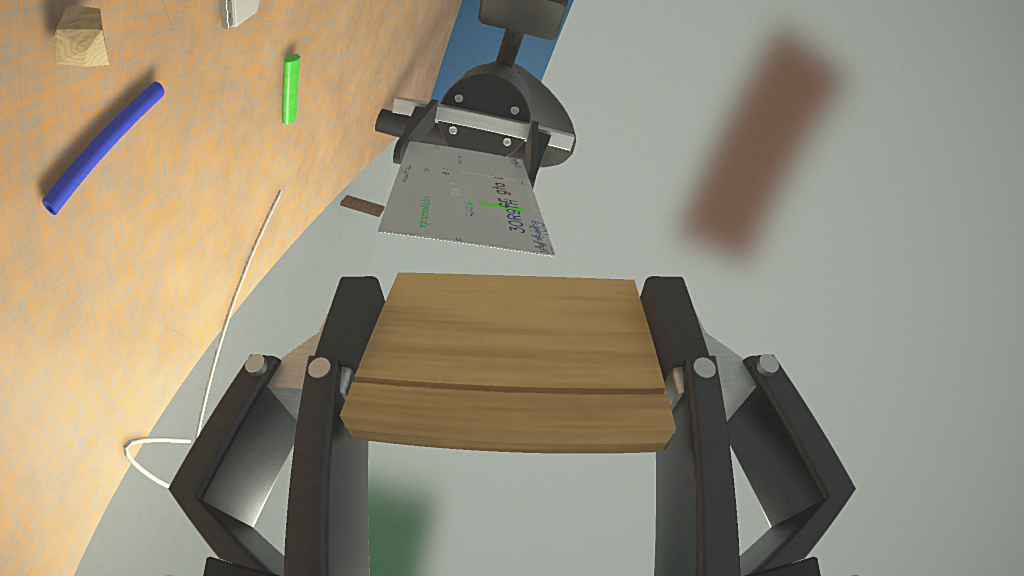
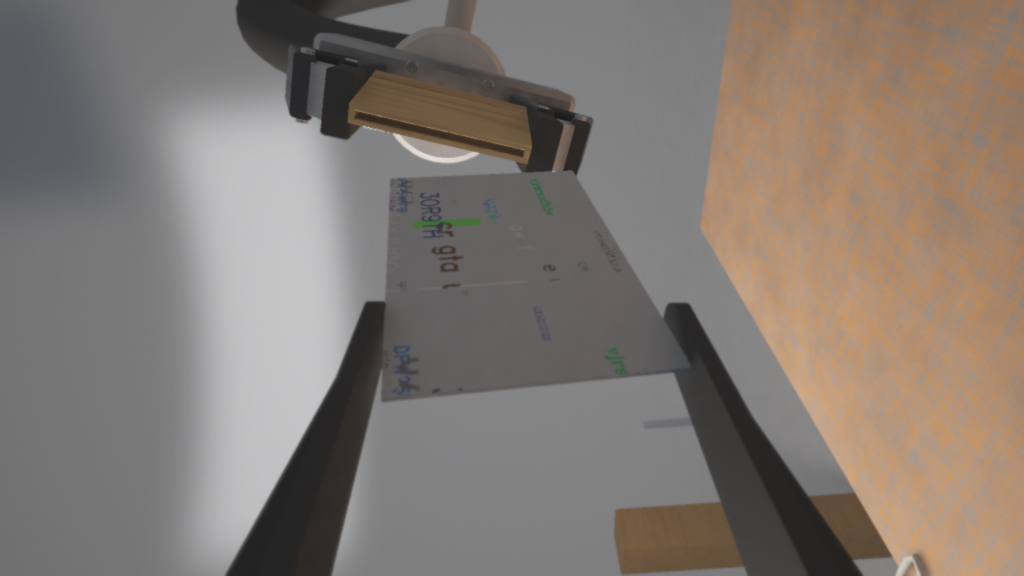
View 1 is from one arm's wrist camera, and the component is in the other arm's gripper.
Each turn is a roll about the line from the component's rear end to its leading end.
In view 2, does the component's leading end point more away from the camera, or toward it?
away
